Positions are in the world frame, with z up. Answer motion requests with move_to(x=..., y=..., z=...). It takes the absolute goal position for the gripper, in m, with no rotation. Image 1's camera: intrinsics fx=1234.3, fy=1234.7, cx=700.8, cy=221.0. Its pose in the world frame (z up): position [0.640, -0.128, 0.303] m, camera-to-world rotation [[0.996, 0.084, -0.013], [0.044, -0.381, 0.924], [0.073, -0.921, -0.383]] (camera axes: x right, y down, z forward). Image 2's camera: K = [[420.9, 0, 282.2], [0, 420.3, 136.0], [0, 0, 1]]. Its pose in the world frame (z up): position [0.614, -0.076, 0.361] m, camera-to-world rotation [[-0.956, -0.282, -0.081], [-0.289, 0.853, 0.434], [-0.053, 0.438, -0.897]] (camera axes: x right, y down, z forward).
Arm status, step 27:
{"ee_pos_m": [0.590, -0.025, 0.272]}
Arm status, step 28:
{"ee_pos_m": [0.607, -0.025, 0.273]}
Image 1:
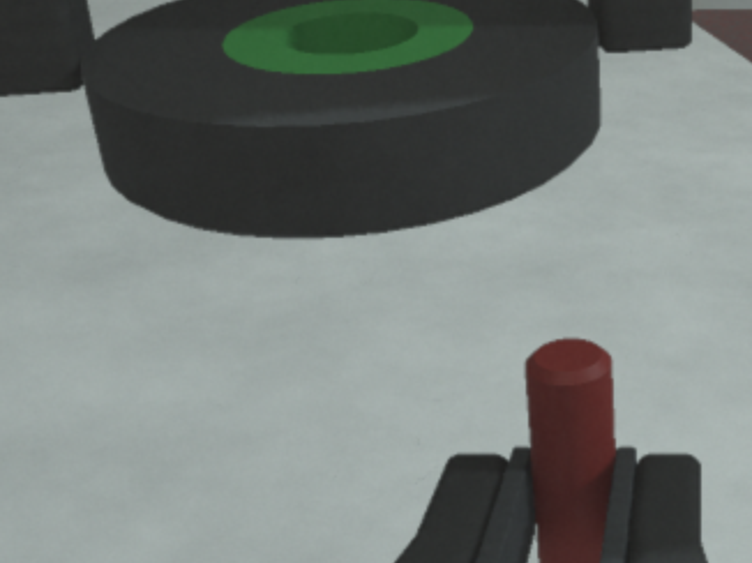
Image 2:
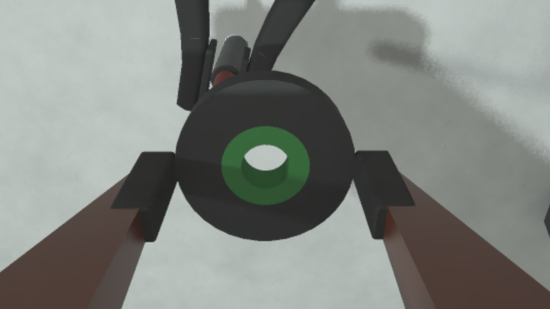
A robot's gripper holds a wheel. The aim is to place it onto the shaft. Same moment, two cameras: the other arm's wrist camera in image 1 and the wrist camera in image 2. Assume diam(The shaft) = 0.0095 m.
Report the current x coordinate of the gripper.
0.607 m
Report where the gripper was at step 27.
[0.590, -0.025, 0.272]
